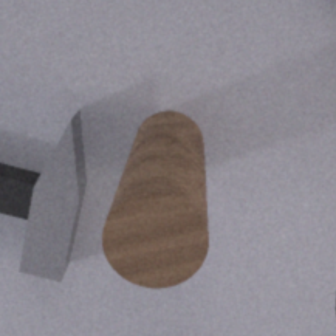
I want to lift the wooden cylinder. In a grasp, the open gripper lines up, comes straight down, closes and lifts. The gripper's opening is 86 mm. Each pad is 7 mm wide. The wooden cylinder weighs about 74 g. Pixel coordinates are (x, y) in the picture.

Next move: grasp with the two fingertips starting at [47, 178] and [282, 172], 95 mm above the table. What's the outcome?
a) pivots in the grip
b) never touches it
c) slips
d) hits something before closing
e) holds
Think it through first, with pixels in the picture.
Way in: clear.
The fingers overlap it by 21 mm from their tips.
They meet a corner or a slope.
That's too steep for friction to hold.
Answer: c
